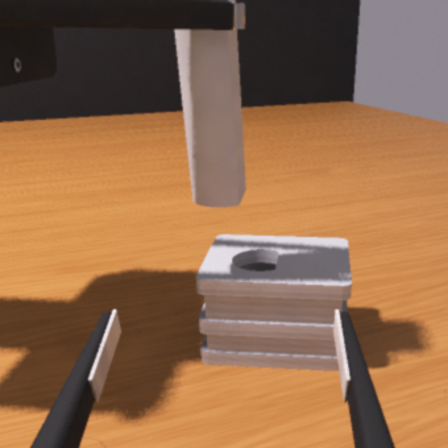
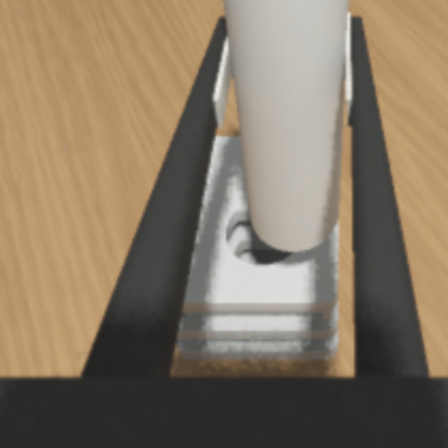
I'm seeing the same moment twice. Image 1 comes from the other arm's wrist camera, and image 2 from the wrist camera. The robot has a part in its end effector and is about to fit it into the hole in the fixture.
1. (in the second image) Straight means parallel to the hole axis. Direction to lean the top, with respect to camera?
Away from the camera.
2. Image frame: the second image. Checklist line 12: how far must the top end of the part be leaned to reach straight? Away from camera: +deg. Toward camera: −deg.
2.2°
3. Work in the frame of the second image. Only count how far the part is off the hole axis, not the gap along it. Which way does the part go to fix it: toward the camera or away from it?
Away from the camera, 15.1 mm.
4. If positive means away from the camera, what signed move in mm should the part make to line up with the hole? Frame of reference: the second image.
+15.1 mm
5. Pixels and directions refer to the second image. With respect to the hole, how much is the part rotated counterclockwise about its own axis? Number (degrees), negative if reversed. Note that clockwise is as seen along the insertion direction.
0.0
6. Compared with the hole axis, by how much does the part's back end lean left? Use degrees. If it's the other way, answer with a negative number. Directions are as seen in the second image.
-1.1
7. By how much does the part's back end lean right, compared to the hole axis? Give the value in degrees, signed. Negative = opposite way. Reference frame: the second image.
1.1
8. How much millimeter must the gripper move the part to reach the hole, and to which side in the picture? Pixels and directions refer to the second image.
10.0 mm to the left
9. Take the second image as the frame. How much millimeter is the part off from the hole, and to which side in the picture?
10.0 mm to the right
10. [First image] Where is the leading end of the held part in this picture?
[224, 197]
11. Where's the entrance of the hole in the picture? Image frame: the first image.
[260, 259]
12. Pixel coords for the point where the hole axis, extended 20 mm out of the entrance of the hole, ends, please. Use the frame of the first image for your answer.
[260, 217]
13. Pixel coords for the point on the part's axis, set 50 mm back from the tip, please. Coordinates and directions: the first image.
[214, 63]
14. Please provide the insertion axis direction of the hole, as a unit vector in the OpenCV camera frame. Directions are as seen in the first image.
[0.00, 0.88, 0.47]
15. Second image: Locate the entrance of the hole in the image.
[264, 229]
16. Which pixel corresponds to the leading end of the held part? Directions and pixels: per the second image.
[294, 210]
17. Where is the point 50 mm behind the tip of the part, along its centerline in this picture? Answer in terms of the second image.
[290, 99]
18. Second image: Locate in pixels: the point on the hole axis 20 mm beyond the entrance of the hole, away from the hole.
[260, 195]
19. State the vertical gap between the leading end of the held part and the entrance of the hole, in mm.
32.0 mm
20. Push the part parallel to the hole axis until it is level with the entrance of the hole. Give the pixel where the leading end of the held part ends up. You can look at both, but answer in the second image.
[299, 266]
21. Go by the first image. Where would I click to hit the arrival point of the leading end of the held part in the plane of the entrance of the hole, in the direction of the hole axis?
[227, 269]
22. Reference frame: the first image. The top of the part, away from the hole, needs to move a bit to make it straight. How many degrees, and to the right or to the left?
2.2° to the right
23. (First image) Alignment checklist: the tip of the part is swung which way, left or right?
right
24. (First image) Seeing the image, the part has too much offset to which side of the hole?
The left
